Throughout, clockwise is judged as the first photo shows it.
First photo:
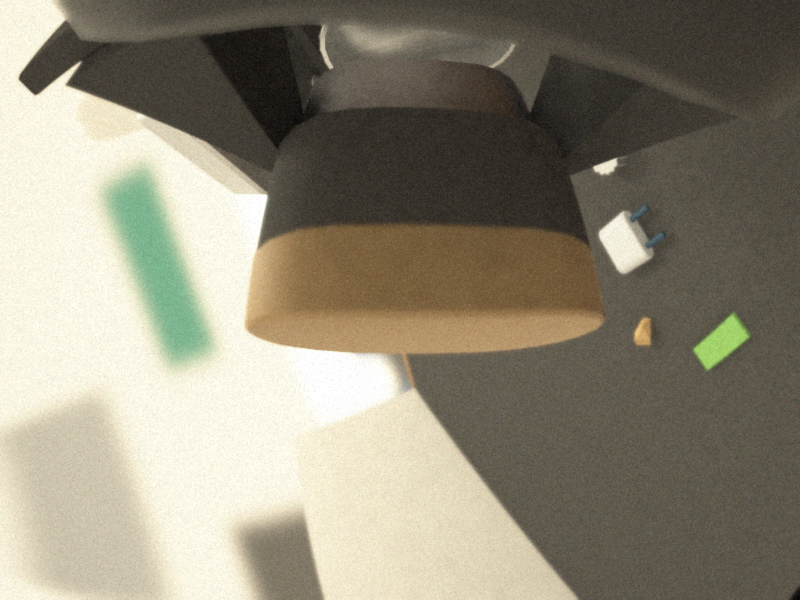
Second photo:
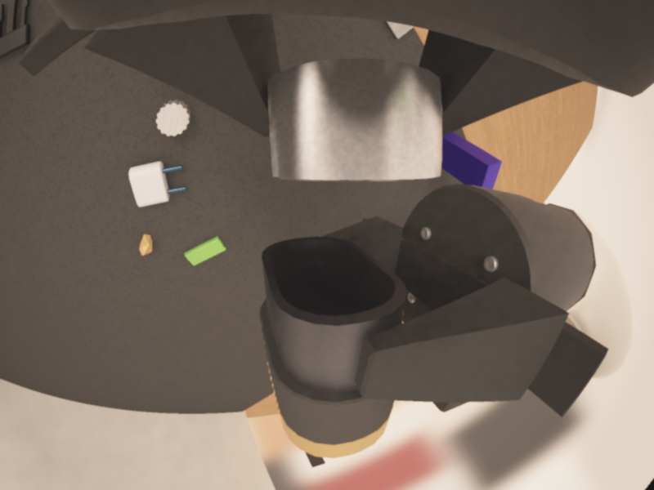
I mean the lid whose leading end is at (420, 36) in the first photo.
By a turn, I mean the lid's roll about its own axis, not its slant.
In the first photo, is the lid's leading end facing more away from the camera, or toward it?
Toward
